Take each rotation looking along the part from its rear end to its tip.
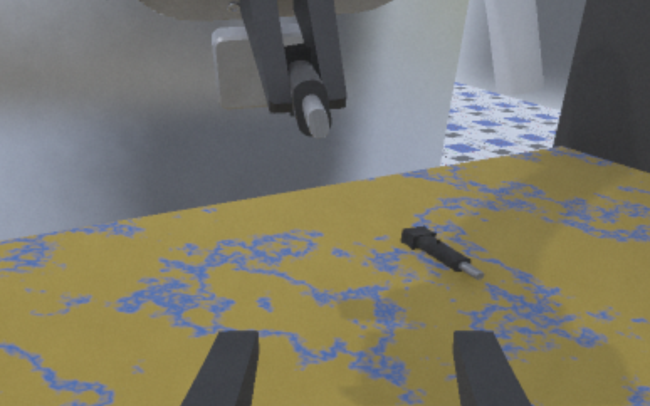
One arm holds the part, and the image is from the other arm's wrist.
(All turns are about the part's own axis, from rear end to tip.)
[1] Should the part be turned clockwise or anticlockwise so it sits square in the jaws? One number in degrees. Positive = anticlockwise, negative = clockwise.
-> +6.3
